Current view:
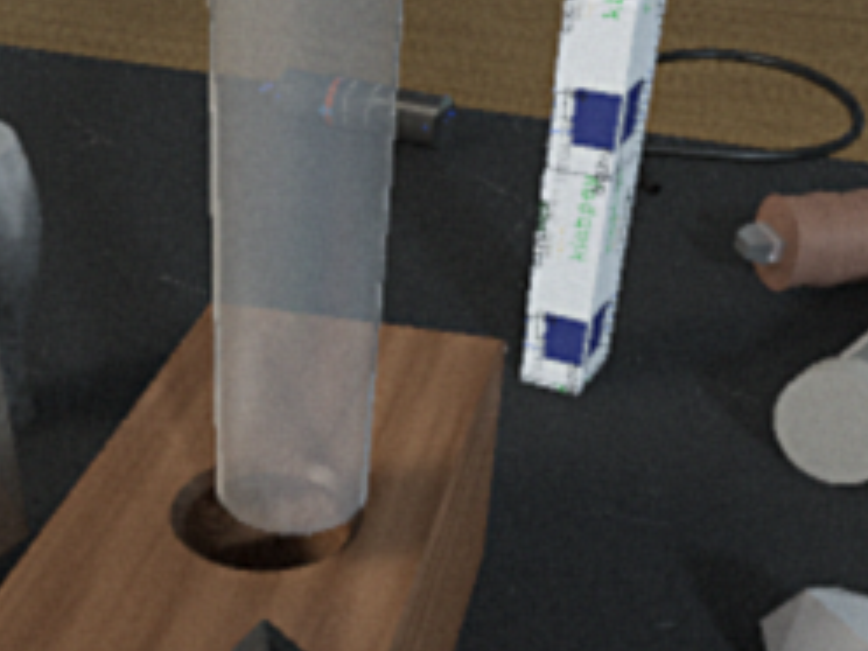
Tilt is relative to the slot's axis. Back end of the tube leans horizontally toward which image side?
Right
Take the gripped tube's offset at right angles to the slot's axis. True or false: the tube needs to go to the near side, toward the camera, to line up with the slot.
False
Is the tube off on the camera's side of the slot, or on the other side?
the camera's side
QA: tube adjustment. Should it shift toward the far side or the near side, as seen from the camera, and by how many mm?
Far side, 3.9 mm
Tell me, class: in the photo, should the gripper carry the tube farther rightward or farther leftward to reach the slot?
It should carry it farther leftward.
